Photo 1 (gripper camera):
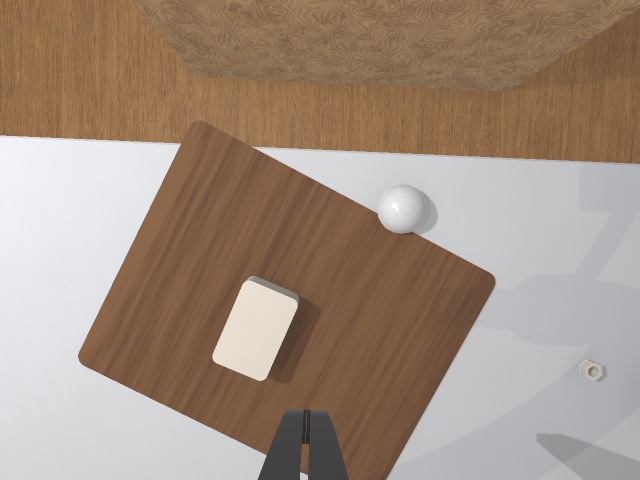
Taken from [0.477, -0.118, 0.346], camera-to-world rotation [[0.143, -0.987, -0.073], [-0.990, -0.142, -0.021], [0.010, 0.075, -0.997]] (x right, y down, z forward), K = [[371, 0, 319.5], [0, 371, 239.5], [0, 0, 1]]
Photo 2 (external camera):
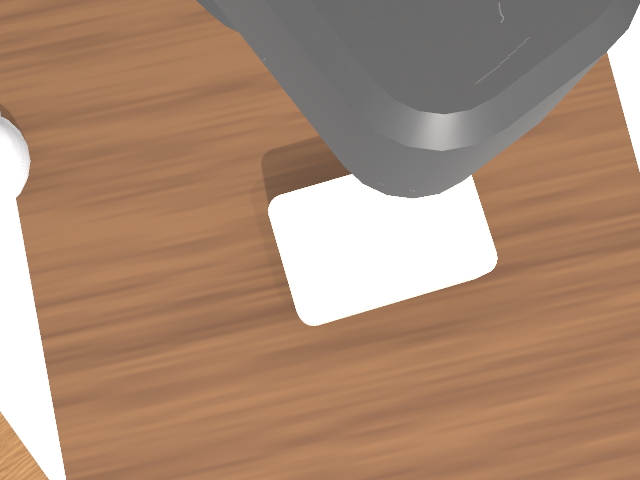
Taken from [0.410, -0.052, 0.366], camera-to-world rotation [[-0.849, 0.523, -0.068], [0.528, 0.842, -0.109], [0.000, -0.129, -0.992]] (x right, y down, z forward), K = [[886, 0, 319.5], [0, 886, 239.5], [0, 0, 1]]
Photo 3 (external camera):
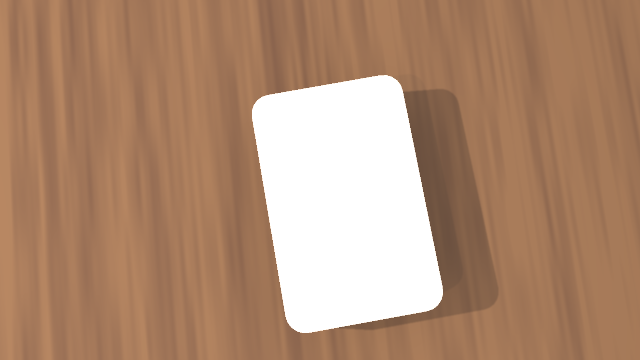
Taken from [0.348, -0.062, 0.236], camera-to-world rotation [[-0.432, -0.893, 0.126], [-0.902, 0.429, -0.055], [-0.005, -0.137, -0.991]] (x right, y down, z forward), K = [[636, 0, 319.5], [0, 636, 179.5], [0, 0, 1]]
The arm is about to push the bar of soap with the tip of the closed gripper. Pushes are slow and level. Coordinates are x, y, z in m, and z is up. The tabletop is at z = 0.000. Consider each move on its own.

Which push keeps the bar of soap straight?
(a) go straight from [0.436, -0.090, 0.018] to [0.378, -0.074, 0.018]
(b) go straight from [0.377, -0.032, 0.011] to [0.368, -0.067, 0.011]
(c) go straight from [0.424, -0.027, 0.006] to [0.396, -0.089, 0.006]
(b)
